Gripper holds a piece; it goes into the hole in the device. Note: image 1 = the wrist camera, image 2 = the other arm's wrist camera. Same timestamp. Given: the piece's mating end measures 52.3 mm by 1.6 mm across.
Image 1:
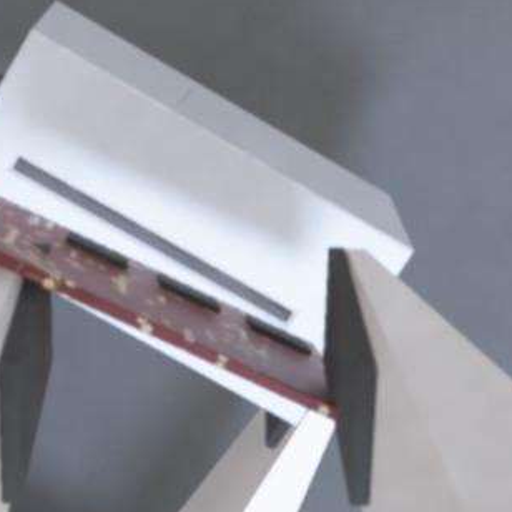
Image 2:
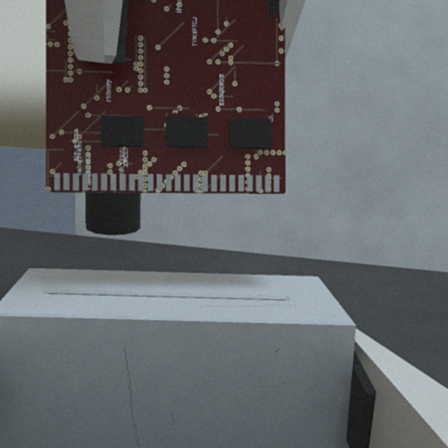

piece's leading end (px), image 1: (154, 273)
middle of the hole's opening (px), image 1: (154, 242)
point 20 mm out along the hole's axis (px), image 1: (147, 286)
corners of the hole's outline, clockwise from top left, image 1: (18, 157), (293, 313), (286, 325), (11, 169)
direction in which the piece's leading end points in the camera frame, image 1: [-0.08, -0.02, 1.00]
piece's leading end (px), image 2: (167, 193)
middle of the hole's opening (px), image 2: (167, 294)
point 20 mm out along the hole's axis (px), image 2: (169, 205)
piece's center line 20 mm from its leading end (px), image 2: (167, 102)
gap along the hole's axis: 22 mm
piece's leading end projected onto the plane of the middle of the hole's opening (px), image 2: (165, 291)
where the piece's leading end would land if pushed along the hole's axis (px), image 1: (160, 226)
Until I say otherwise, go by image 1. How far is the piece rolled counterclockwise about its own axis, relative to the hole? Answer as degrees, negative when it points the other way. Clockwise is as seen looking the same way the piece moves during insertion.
5
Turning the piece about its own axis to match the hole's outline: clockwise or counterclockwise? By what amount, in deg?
5° clockwise
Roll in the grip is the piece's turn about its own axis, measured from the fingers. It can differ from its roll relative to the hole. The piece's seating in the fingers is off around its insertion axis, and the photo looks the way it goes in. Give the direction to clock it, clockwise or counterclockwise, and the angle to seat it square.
counterclockwise, 25°
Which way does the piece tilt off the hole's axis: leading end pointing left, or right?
left
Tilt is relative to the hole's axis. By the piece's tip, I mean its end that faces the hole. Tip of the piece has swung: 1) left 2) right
1
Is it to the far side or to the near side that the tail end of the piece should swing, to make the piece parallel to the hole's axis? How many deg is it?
12° to the far side
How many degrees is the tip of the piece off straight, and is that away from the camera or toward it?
12°, away from the camera
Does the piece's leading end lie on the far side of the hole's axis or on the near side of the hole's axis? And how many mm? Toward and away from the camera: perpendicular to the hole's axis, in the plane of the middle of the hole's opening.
3 mm to the near side
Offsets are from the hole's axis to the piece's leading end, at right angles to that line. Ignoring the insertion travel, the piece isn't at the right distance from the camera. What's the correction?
Move it farther from the camera.
